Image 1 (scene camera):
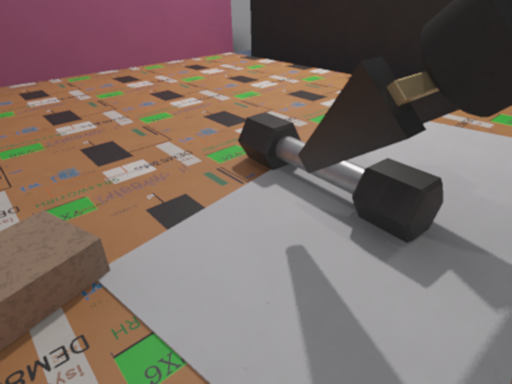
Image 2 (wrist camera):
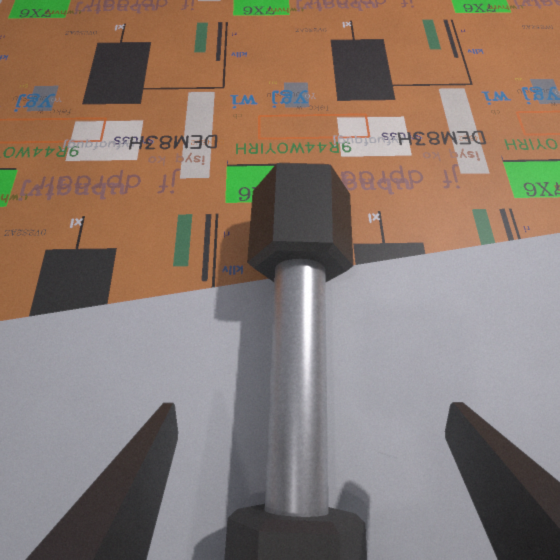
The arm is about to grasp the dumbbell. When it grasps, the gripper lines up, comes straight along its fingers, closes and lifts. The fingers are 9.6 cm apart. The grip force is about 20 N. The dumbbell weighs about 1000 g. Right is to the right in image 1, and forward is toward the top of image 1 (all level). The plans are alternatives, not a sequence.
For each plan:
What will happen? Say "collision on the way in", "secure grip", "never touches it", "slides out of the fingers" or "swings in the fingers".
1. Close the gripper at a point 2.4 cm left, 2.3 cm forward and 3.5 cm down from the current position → secure grip
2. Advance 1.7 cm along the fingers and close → slides out of the fingers
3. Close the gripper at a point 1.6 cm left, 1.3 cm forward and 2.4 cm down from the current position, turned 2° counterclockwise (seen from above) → secure grip
